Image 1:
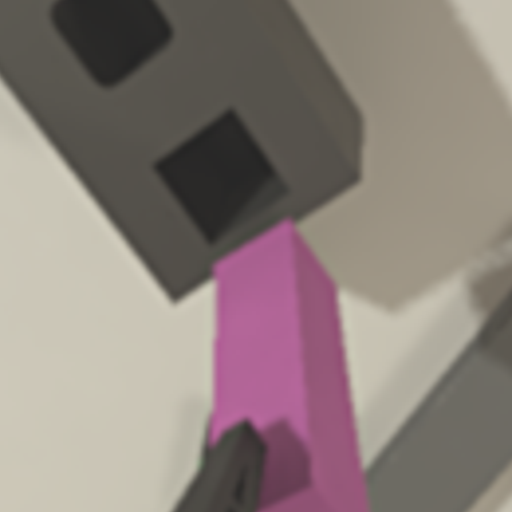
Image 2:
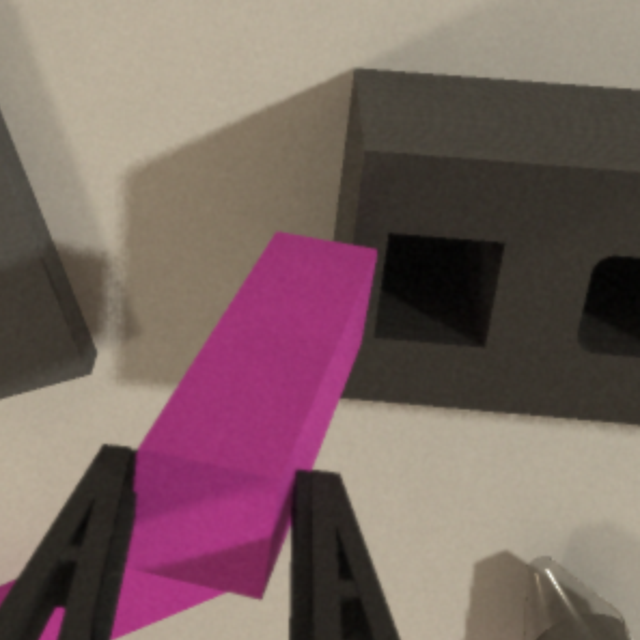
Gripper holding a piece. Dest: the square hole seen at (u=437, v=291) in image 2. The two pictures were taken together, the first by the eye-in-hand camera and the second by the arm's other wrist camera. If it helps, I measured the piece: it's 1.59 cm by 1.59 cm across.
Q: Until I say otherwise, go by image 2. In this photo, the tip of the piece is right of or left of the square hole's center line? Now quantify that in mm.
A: 18.3 mm left
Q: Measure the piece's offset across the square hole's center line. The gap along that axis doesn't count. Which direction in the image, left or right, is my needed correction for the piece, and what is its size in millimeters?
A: Right, 18.3 mm
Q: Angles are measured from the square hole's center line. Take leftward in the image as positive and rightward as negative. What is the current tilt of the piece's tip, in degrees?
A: -10°
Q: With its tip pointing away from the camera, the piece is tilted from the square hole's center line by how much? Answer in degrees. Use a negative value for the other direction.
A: 3
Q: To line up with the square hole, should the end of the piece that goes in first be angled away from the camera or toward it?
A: toward
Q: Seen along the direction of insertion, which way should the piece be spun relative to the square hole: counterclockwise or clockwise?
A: It should be spun counterclockwise.
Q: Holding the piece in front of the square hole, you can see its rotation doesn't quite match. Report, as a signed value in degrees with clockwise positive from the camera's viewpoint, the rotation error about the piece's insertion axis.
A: +2 degrees
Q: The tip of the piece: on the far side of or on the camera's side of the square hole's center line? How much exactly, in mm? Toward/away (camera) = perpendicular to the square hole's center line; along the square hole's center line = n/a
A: 5.3 mm to the camera's side
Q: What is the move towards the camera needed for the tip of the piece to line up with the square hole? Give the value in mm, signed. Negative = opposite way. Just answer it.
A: -5.3
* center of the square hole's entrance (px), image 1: (221, 178)
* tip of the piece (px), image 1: (276, 274)
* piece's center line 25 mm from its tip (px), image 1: (281, 349)
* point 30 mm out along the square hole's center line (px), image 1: (199, 230)
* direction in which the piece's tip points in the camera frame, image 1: [-0.01, -0.63, 0.78]
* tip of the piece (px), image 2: (319, 287)
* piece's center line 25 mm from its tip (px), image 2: (287, 350)
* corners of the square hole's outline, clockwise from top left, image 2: (388, 232), (505, 242), (485, 347), (373, 338)
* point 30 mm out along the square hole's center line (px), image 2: (455, 374)
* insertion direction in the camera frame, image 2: [0.09, -0.49, 0.87]
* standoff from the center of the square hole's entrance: 4.6 mm
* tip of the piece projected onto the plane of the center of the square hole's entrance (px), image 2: (318, 276)
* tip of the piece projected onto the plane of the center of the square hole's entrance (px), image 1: (278, 266)
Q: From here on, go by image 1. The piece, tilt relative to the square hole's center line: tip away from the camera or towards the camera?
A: towards
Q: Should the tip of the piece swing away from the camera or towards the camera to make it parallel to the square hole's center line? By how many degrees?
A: 7° away
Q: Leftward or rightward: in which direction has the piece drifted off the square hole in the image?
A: Rightward
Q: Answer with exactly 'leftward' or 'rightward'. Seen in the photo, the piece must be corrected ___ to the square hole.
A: leftward
